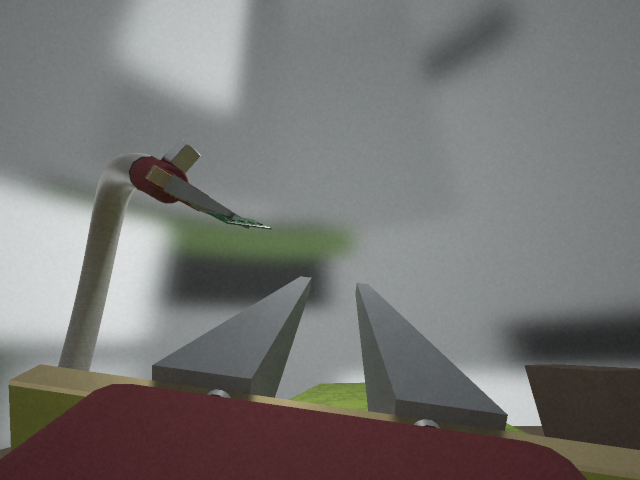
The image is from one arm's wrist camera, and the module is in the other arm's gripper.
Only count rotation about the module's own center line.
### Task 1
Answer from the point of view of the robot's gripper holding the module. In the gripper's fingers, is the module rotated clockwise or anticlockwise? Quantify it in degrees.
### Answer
clockwise, 18°
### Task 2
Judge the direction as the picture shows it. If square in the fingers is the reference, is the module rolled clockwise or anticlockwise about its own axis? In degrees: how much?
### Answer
anticlockwise, 18°
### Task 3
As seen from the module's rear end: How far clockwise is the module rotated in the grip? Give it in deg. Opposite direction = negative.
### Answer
18
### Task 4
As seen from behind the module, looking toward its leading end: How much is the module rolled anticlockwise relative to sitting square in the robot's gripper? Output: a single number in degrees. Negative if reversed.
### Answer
-18
